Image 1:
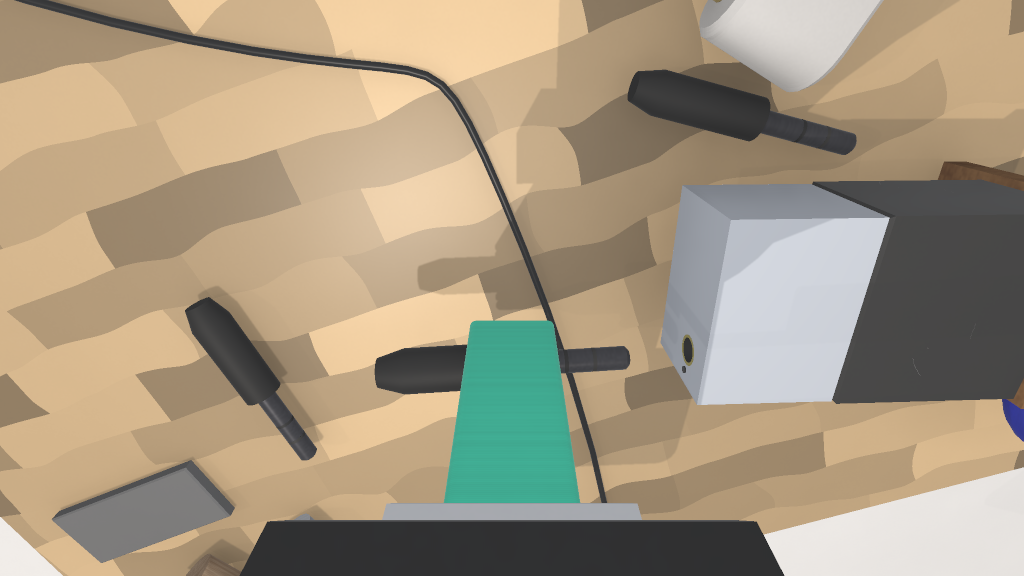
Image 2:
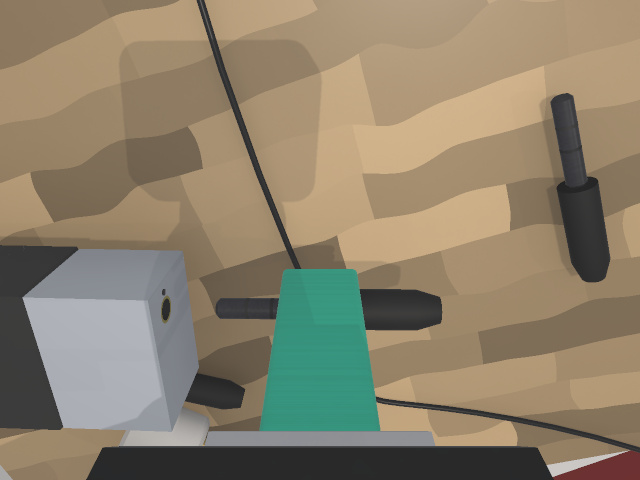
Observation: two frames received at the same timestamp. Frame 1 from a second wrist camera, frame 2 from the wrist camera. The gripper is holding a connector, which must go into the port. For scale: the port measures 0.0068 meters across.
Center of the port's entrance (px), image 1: [687, 350]
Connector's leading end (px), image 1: [628, 357]
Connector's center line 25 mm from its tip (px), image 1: [535, 363]
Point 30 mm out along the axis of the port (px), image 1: [577, 352]
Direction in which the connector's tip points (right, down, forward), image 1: [1.00, -0.06, 0.04]
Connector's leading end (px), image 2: [217, 308]
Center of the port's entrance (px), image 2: [166, 309]
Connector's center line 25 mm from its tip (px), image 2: [299, 308]
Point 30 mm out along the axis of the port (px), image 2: [262, 311]
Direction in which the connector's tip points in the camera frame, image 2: [-1.00, 0.00, 0.07]
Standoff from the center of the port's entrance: 16.4 mm
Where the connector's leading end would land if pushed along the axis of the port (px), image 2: [164, 306]
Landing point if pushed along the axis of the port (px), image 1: [688, 356]
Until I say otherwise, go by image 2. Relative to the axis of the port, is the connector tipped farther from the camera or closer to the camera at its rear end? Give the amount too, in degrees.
1.9 deg closer
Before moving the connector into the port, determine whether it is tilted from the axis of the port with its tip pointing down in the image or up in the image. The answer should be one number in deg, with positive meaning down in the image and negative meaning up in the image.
0.9
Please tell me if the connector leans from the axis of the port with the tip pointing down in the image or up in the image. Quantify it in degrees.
0.9 deg down
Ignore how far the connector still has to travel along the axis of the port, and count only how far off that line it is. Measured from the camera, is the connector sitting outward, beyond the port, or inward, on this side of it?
Inward
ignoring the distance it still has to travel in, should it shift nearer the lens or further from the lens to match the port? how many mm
further from the lens, 1.4 mm
